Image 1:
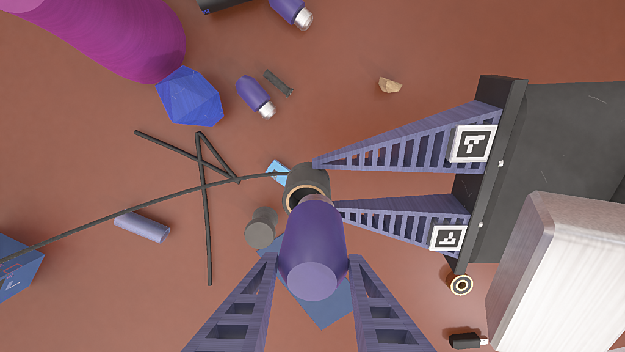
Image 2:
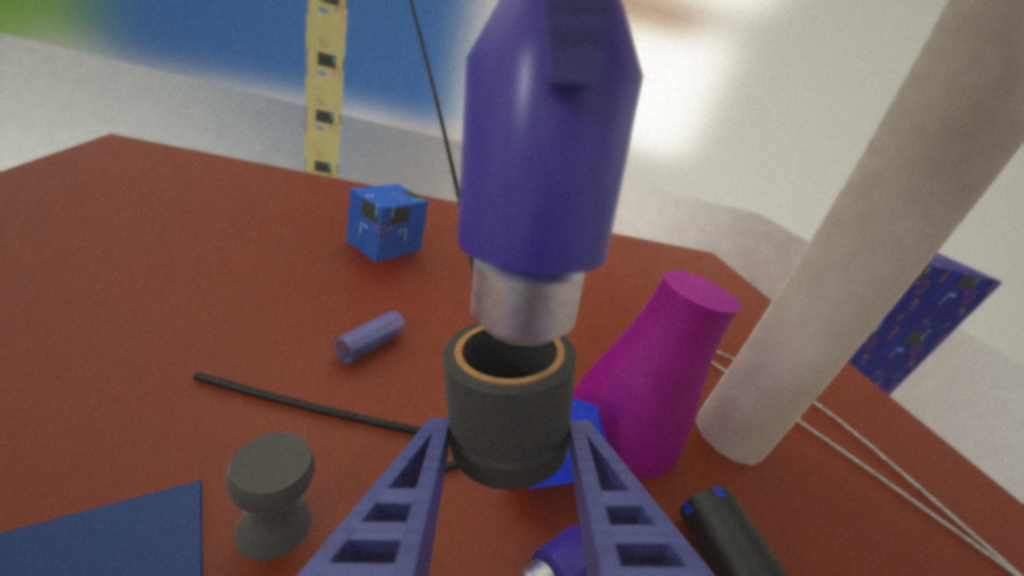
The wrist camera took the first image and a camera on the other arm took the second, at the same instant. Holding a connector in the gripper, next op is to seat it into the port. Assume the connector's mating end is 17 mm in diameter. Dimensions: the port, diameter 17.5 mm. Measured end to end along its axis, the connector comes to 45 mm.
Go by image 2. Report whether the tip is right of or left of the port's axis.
right

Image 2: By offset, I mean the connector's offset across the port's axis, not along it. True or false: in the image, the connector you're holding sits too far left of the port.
False
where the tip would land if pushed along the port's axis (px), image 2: (520, 364)

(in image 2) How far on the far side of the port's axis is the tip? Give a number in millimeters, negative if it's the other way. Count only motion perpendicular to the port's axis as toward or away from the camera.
-4.5

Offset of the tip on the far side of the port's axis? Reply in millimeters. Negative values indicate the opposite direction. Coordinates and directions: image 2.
-4.5
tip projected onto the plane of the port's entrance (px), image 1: (316, 199)
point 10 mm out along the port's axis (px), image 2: (509, 300)
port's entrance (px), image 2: (509, 349)
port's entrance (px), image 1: (306, 202)
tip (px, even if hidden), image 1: (315, 208)

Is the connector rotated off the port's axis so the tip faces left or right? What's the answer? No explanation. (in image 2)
left

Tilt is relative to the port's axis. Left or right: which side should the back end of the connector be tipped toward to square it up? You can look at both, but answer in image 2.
Left
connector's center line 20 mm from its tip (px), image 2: (536, 206)
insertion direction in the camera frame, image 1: [0.02, -0.46, 0.89]
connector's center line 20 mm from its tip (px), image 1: (314, 233)
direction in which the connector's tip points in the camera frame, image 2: [-0.10, 0.90, 0.42]
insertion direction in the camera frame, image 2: [0.00, 0.90, 0.44]
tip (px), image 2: (521, 326)
